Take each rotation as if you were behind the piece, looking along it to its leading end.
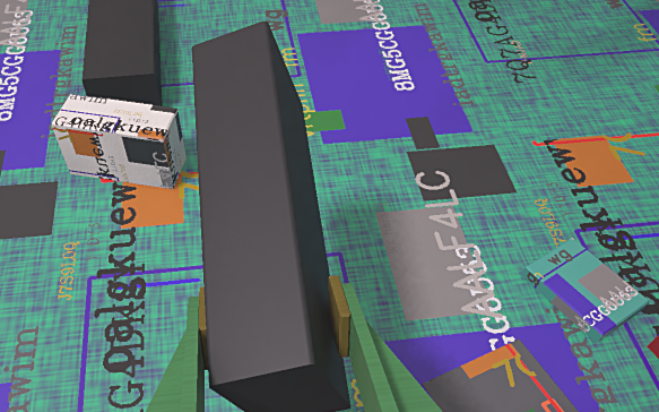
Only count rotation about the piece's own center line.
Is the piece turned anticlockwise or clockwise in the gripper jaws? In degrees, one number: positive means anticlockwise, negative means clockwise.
19
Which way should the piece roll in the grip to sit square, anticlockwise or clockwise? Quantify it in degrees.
Clockwise, 19 degrees
